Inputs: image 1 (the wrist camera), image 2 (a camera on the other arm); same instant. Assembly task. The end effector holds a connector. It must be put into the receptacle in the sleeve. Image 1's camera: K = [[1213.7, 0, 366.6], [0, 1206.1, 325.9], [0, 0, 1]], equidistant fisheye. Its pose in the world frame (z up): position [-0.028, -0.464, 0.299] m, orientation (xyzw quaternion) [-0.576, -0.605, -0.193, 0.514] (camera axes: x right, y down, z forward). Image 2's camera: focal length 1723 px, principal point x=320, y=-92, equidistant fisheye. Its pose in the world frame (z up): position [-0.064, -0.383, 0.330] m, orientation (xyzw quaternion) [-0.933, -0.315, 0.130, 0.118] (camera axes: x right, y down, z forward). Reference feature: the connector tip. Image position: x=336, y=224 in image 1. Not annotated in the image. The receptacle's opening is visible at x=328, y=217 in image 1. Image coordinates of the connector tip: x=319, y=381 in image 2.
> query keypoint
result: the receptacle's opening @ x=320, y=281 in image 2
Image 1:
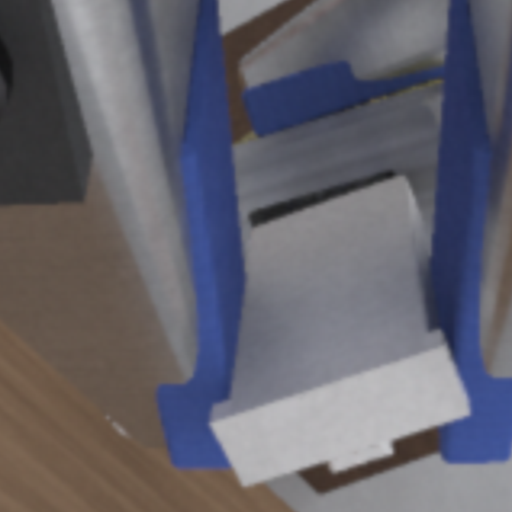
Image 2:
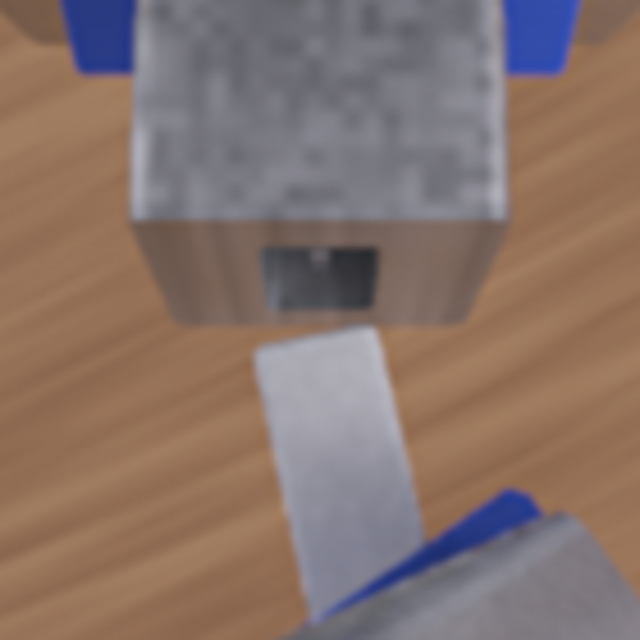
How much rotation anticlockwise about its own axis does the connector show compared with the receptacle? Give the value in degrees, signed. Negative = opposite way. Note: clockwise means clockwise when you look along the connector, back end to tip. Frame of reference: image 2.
1

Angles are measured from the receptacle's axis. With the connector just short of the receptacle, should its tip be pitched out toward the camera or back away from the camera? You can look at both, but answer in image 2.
Out toward the camera

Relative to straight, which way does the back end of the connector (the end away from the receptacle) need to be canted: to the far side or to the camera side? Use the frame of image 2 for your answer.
Far side

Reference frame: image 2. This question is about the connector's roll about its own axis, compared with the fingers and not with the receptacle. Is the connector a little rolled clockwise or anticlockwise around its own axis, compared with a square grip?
Anticlockwise

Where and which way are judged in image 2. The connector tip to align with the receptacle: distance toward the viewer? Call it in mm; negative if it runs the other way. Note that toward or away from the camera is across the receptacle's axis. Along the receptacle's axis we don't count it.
-2

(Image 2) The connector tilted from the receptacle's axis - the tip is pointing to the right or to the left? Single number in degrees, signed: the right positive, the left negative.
-12
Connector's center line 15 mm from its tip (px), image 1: x=338, y=313
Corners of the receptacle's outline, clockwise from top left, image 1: x=246, y=212, x=394, y=168, x=412, y=222, x=265, y=263
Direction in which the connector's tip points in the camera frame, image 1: [-0.03, -0.48, 0.88]
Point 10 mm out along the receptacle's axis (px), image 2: x=320, y=524
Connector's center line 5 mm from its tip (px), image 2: x=346, y=500
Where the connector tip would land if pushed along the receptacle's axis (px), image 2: x=319, y=273
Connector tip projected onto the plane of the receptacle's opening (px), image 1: x=347, y=211

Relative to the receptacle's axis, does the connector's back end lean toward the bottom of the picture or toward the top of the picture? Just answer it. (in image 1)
Down

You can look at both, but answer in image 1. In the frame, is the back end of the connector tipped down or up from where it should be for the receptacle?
down
